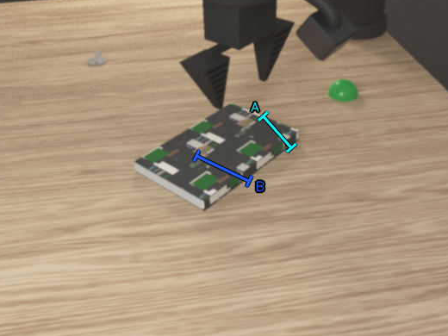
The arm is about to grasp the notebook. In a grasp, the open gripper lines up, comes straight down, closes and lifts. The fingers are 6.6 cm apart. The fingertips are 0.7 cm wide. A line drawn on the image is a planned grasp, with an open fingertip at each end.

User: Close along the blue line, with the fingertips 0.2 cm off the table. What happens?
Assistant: A finger hits the notebook on the way in.
